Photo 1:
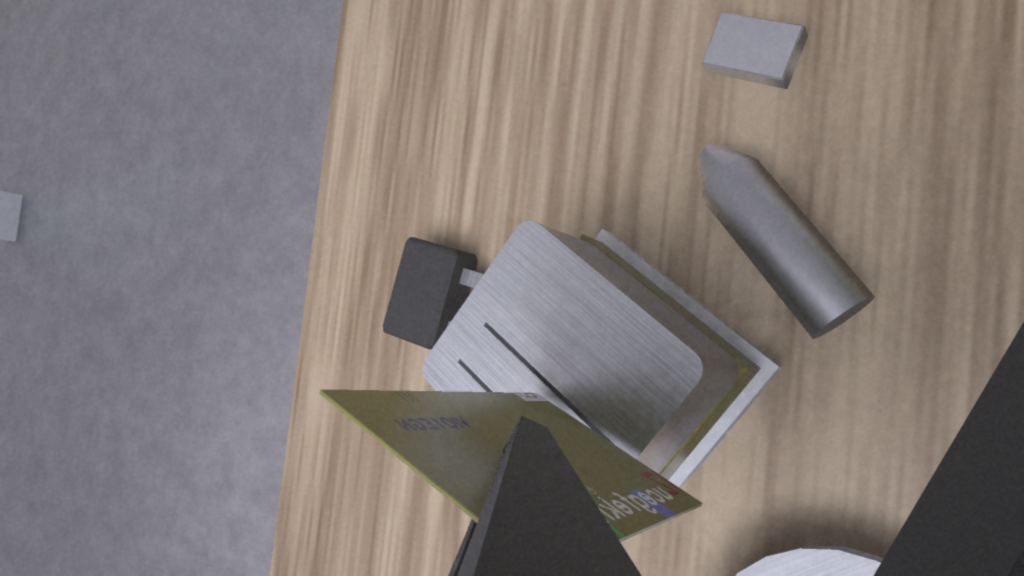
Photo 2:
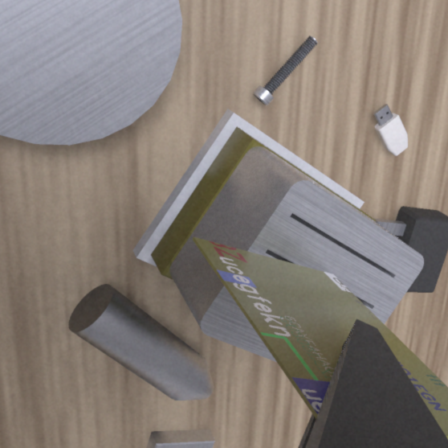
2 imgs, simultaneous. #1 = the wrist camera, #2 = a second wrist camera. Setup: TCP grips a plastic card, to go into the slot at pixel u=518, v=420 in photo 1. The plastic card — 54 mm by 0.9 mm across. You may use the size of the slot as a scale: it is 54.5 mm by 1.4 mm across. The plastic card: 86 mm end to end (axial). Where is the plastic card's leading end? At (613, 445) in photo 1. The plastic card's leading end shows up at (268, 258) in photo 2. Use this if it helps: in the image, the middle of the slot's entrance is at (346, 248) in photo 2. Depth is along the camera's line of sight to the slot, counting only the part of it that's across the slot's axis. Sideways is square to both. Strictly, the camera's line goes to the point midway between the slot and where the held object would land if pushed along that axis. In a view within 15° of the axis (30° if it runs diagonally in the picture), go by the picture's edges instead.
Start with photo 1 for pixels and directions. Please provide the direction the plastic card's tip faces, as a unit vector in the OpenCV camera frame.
[0.49, 0.13, 0.86]
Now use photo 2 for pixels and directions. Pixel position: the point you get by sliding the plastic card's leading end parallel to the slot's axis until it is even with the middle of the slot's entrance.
(265, 254)
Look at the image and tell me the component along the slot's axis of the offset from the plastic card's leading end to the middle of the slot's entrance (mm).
2.9
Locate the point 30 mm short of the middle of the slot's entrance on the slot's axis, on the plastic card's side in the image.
(393, 287)
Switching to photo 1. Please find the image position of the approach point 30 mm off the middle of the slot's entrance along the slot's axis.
(461, 426)
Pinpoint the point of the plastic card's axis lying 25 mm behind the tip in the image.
(573, 451)
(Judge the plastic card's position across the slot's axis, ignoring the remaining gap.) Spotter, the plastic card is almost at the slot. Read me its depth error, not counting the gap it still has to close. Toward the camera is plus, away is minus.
+29.3 mm
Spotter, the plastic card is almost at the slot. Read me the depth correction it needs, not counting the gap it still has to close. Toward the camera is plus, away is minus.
-29.3 mm
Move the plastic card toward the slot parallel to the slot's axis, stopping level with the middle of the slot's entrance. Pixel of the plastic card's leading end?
(617, 444)
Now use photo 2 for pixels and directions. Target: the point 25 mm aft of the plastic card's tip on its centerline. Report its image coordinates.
(301, 295)
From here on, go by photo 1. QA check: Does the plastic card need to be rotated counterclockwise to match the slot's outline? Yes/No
No
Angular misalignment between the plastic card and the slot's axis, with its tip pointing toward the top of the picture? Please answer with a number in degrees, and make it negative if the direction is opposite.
-1
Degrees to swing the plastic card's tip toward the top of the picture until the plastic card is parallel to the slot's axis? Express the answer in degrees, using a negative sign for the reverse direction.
1
